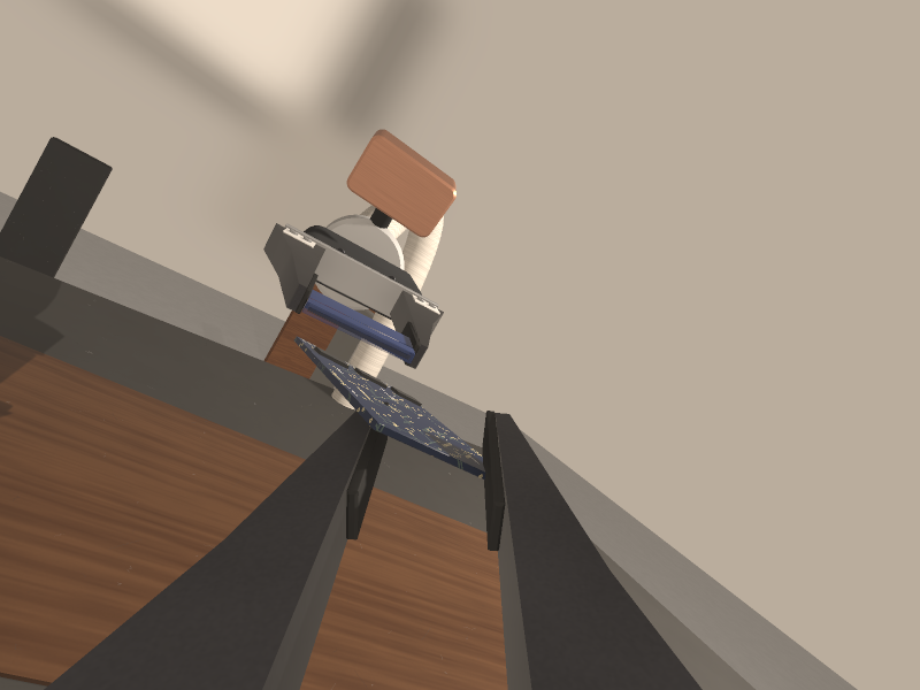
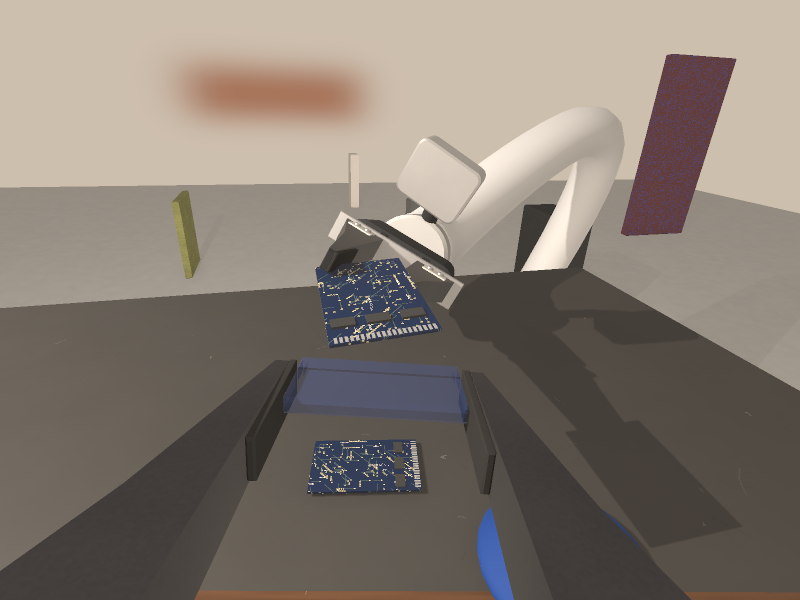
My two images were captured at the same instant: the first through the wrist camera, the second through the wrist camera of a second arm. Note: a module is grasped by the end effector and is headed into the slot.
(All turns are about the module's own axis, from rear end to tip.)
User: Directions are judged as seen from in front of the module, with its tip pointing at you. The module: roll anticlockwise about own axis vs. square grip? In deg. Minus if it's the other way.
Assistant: 31
